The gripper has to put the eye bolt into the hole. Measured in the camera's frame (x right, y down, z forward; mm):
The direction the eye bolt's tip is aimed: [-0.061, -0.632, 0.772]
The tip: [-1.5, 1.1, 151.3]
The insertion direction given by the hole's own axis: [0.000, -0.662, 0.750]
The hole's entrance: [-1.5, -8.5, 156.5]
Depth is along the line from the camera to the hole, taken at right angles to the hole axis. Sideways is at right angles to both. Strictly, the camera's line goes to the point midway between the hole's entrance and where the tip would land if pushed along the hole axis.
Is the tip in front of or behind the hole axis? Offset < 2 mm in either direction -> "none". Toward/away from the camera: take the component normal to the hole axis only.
Behind

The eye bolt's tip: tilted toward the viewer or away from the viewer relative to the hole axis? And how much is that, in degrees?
Away, 2°

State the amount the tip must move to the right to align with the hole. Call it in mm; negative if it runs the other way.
-0.1

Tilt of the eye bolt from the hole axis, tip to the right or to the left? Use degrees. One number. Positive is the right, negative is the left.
-3
